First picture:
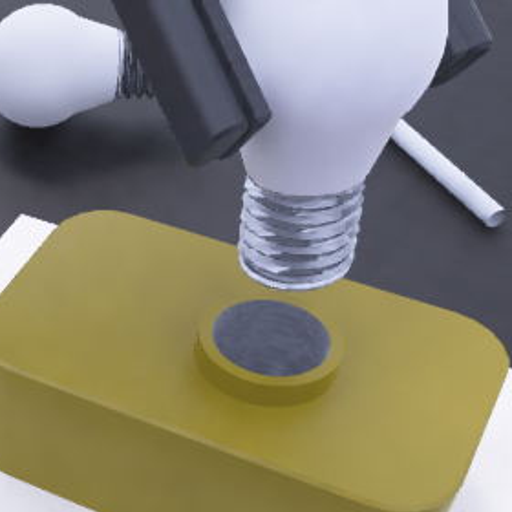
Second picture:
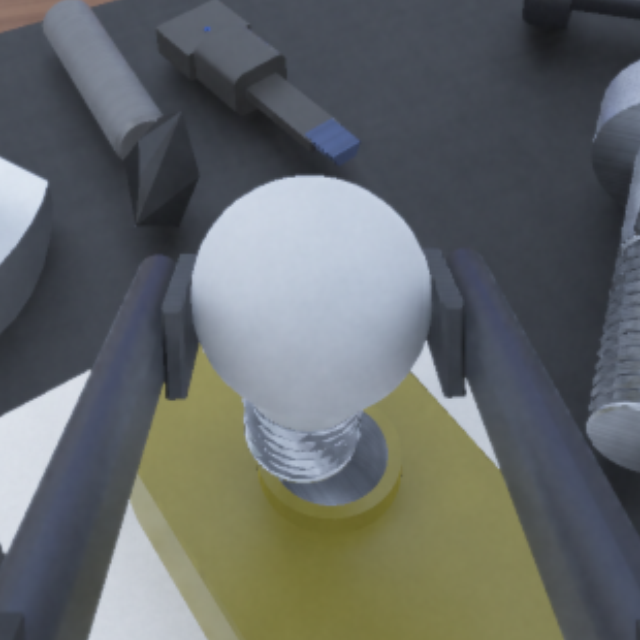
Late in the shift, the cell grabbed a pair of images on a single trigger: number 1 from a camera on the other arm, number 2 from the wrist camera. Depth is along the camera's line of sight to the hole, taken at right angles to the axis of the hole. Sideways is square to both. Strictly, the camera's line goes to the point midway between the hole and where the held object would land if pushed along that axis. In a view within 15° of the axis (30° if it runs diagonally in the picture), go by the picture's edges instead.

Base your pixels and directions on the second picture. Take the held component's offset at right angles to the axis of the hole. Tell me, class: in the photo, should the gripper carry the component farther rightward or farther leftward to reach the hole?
It should carry it farther rightward.

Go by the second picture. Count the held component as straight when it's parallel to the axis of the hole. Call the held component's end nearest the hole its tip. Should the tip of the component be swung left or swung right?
It should be swung right.

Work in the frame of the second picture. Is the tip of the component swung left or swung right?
It's swung left.

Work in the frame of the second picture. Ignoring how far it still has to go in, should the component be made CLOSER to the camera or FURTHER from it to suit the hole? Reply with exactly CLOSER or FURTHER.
FURTHER

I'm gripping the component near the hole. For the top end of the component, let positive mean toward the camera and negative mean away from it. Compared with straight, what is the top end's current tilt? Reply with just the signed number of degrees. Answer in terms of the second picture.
5.8

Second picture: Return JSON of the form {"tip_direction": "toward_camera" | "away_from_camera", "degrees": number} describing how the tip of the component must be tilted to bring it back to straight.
{"tip_direction": "toward_camera", "degrees": 5.8}

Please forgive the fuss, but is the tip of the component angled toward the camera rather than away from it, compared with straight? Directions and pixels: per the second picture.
No
